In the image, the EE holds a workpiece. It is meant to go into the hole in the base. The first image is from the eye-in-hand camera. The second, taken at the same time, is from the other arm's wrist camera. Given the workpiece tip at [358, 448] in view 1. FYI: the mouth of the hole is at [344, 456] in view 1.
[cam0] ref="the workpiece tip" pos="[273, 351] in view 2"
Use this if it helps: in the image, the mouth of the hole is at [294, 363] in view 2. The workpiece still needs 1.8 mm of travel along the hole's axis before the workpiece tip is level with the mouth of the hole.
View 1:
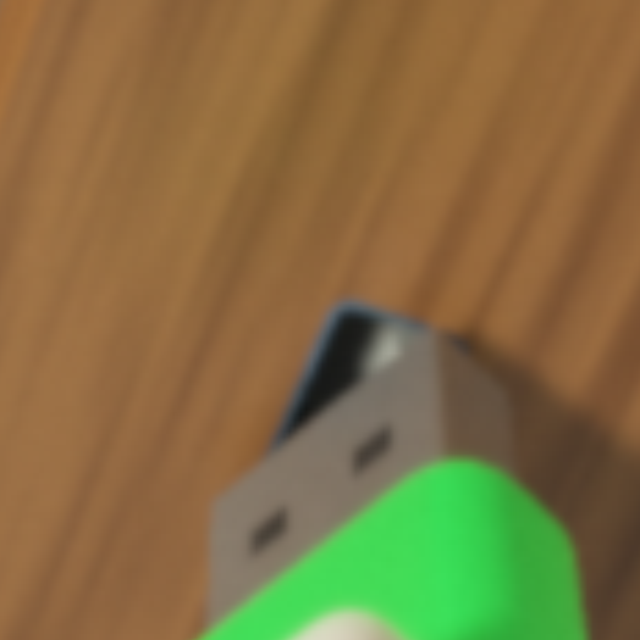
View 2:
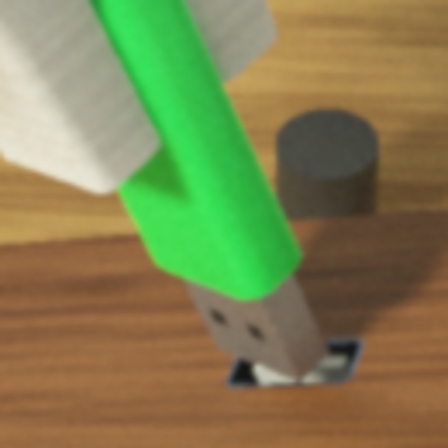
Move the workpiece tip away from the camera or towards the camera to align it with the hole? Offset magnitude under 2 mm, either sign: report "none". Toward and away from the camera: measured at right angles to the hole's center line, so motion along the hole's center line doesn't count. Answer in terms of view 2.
none

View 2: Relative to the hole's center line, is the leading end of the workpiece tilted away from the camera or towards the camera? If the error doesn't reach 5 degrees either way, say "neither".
neither

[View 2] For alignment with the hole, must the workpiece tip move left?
No

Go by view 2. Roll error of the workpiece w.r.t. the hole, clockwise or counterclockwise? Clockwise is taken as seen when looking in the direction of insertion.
Clockwise

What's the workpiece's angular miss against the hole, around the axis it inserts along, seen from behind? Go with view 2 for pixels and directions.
26 degrees clockwise
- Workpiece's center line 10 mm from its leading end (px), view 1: [362, 592]
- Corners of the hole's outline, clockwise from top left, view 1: [341, 303], [465, 346], [347, 599], [228, 561]
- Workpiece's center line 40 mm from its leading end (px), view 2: [108, 18]
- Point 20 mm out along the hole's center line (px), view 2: [218, 209]
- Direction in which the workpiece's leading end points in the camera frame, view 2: [0.40, 0.68, 0.61]
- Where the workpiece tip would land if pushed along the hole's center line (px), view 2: [280, 364]
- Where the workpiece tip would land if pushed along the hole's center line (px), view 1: [357, 425]
